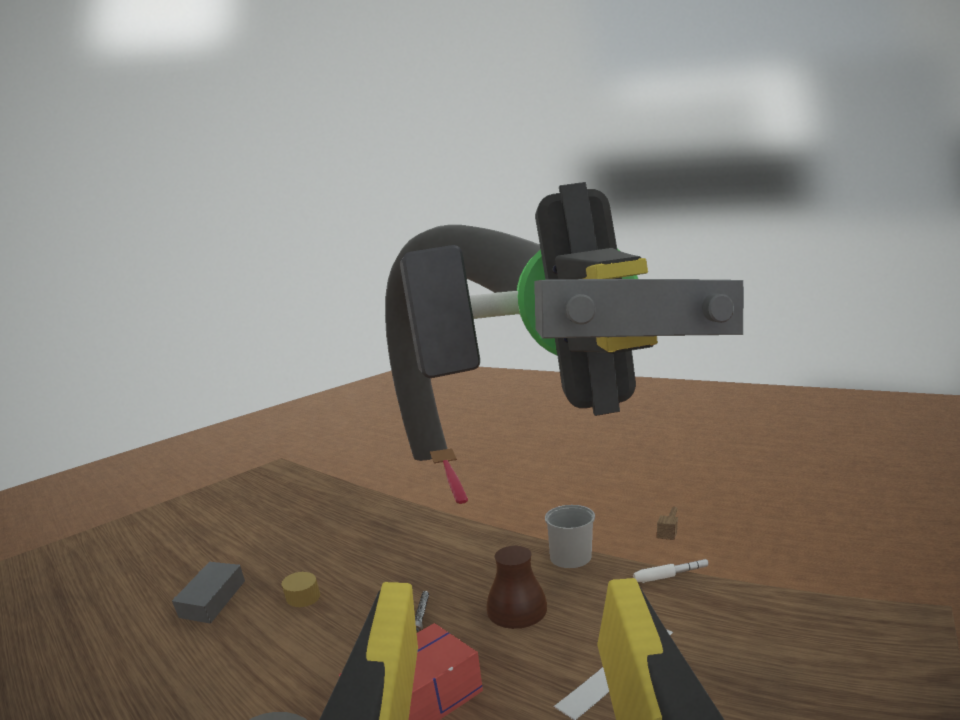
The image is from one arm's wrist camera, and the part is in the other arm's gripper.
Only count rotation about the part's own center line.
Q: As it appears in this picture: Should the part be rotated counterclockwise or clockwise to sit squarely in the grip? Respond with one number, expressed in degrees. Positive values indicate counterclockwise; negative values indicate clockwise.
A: +8

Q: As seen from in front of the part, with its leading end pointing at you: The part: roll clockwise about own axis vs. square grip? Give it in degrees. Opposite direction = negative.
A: +8

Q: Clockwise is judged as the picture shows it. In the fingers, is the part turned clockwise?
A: Yes
